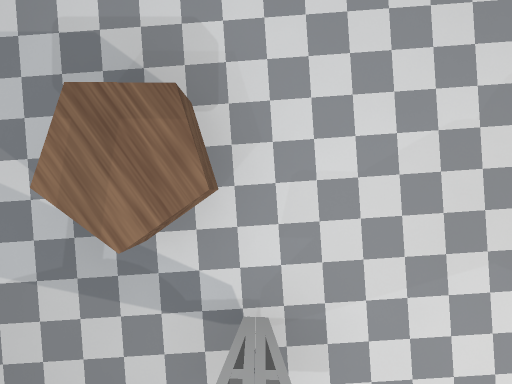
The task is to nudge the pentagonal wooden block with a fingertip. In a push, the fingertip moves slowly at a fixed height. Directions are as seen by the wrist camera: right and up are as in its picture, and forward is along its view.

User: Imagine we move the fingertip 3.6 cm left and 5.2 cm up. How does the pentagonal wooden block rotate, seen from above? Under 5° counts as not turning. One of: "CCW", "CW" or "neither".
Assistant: neither
